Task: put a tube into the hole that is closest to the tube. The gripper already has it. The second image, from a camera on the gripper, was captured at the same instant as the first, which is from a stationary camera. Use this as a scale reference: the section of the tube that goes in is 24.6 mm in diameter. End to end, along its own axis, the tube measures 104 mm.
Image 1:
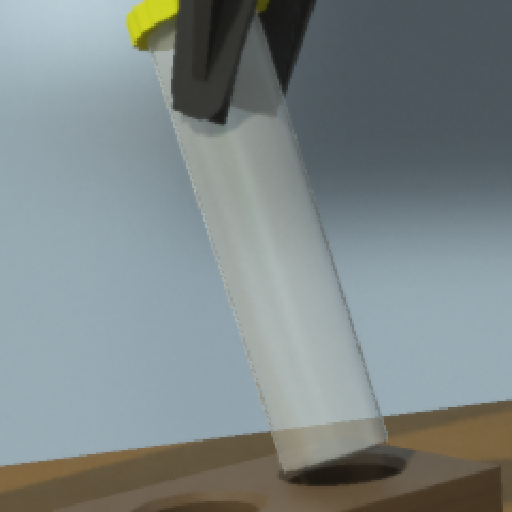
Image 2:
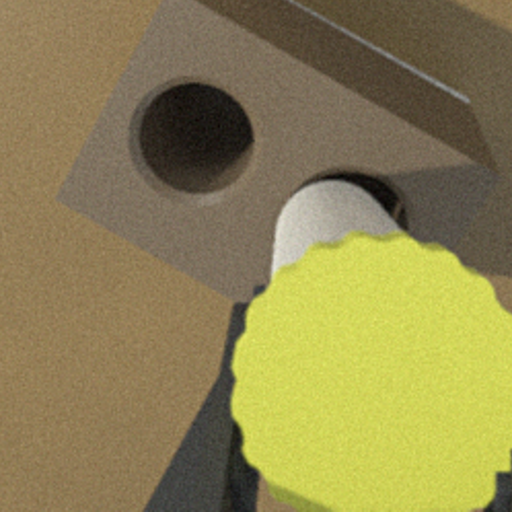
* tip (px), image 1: (337, 459)
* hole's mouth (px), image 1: (343, 469)
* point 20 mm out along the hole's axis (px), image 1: (336, 382)
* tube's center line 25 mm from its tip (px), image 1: (303, 351)
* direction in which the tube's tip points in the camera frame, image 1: [0.31, 0.94, 0.13]
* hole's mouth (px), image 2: (349, 230)
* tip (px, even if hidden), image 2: (332, 237)
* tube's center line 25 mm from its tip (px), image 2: (338, 257)
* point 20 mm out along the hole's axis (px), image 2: (348, 271)
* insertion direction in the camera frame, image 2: [0.09, -0.20, 0.98]
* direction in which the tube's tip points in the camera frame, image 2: [0.01, 0.08, 1.00]
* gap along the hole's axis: 3.3 mm
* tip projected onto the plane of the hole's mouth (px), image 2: (332, 231)
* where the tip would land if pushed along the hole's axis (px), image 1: (338, 473)
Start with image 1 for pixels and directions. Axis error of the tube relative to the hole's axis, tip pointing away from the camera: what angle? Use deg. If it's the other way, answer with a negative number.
-11
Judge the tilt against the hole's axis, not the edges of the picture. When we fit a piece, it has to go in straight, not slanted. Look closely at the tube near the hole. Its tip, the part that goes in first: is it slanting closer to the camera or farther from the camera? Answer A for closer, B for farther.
A
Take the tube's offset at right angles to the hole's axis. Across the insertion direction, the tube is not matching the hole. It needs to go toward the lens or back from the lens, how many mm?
Back from the lens, 3.6 mm.
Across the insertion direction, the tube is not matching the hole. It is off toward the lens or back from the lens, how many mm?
Toward the lens, 3.6 mm.
